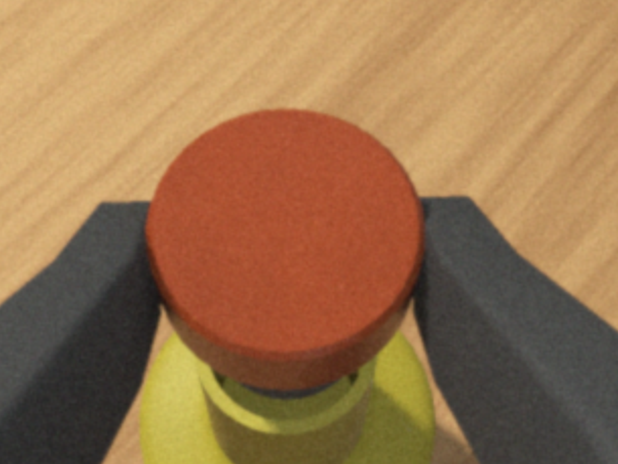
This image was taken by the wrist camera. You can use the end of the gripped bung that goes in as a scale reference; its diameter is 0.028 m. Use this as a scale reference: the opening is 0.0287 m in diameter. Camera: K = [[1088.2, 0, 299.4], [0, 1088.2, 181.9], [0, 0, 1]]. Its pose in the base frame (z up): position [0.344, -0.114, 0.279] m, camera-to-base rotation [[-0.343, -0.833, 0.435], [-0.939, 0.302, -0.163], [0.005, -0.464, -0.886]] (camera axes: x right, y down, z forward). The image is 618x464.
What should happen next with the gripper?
It's lined up and straight, so guide it straight in.
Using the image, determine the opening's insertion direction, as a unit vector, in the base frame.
[0.00, 0.00, -1.00]
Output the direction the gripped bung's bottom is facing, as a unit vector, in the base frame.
[0.00, 0.00, -1.00]
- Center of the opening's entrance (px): x=286, y=342
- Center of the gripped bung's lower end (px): x=287, y=325
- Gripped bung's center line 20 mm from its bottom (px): x=286, y=280
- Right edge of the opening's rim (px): x=365, y=340
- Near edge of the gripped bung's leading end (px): x=288, y=399
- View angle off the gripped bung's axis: 20°
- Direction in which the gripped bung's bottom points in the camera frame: [0.00, 0.46, 0.89]
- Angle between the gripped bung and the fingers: 43°
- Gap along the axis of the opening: 8.8 mm
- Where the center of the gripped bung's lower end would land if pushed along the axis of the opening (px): x=287, y=342
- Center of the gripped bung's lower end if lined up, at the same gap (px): x=285, y=325
